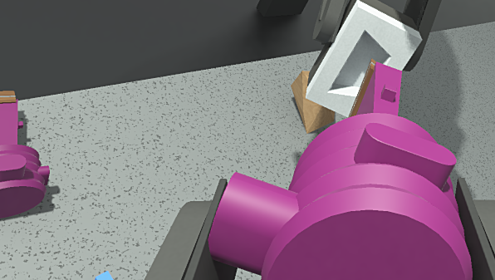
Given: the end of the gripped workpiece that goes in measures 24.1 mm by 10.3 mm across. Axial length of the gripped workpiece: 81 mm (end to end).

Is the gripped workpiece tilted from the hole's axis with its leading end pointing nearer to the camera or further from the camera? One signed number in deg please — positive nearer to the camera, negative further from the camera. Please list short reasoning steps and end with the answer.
If it were straight, the gripped workpiece would be seen about 30° from end-on
It's seen about 23° from end-on
Its back end leans 30 - 23 = 7° nearer to the camera, so its leading end points further from the camera
Final answer: -7
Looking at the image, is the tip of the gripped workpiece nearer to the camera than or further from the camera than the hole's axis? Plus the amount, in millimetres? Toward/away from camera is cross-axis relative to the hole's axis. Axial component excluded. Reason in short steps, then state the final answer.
Leading end at (373, 96), hole at (361, 70)
Gap along the axis ≈ 29.0 mm
Pushed straight in, it lands at (368, 58)
Its miss has a component of 11.1 px nearer to the camera
Scale that way ≈ 2.38 px/mm
Offset = 11.1 / 2.38 = 4.7 mm
Final answer: 4.7 mm nearer
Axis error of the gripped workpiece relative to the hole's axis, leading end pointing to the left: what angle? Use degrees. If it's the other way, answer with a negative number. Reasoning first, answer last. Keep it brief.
Leading end at (373, 96)
50 mm back along its center line: (368, 186)
If it were straight, that would be at (388, 207)
The difference has a component of 17.1 px to the left
At about 4.58 px/mm, that's 17.1 / 4.58 = 3.7 mm
Its back end leans asin(3.7 / 50) = 4° that way, so its leading end points to the right
Final answer: -4
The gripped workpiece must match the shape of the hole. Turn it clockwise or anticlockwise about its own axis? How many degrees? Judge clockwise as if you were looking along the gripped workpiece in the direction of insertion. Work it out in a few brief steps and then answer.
Across its leading end, its midline runs from (359, 91) to (387, 101)
Matched to the hole, that would run from (360, 88) to (386, 103)
So it's rolled about 9° anticlockwise
Final answer: 9° clockwise
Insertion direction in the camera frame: [0.00, -0.46, 0.89]
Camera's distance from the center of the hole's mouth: 17.2 cm
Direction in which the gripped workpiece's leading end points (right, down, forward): [0.09, -0.36, 0.93]
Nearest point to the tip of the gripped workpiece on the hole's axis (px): (365, 109)
